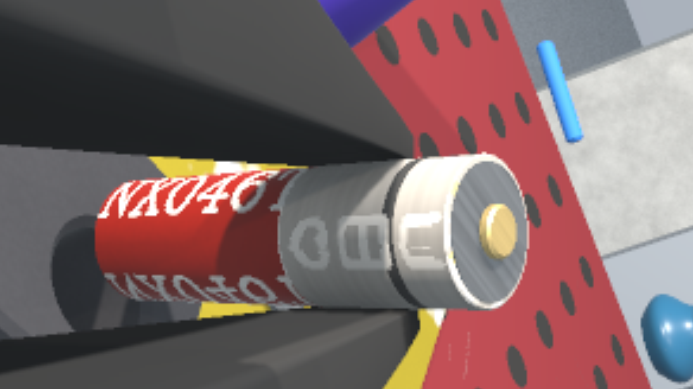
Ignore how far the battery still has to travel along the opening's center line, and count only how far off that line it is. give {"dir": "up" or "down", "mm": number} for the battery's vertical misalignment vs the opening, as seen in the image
{"dir": "up", "mm": 3.4}

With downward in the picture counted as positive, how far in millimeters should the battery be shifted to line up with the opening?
+3.4 mm

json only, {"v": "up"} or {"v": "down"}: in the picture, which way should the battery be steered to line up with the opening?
{"v": "down"}

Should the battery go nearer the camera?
Yes

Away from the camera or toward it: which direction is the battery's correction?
Toward the camera.

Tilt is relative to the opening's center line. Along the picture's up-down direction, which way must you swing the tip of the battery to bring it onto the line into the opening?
Downward

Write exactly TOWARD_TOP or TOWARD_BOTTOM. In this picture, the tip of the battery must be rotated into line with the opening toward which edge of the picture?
TOWARD_BOTTOM

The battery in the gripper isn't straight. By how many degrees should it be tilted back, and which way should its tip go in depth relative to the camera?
14°, tip toward the camera
